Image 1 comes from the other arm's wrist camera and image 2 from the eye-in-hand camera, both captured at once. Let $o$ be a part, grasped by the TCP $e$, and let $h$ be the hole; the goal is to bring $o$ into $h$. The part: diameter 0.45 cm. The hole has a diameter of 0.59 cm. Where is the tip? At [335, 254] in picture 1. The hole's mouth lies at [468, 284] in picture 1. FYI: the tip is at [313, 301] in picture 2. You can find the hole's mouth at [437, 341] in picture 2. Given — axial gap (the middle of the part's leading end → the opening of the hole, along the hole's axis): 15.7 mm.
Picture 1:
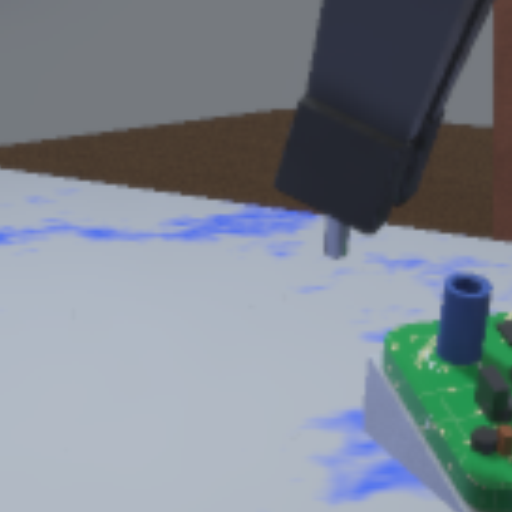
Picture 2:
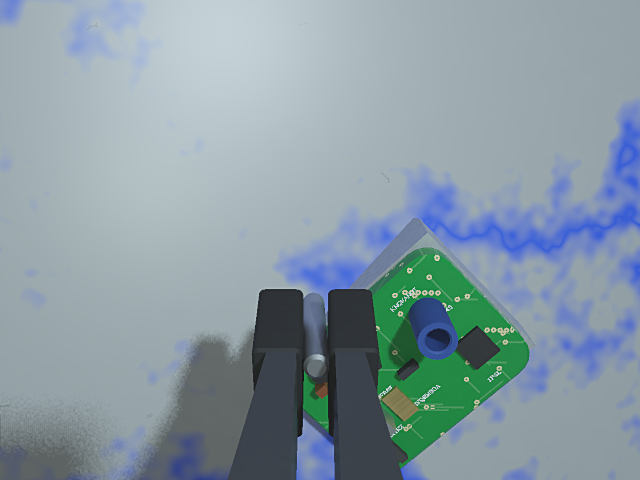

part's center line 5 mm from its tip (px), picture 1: [337, 230]
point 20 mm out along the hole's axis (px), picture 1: [480, 195]
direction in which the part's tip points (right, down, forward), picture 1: [-0.12, 0.91, 0.41]
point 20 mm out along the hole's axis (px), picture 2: [454, 381]
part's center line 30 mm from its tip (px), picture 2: [316, 365]
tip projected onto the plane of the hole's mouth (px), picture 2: [312, 276]
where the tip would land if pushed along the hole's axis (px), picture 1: [328, 328]
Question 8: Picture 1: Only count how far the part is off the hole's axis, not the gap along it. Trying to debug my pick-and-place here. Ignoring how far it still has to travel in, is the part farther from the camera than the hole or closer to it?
Closer
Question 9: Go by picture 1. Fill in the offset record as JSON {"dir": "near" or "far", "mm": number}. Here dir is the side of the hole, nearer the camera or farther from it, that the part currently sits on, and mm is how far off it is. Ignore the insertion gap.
{"dir": "near", "mm": 22.0}
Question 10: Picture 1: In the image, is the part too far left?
Yes
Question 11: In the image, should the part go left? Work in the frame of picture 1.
No
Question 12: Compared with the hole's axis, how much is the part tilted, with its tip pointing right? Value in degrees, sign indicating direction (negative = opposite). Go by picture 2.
-1
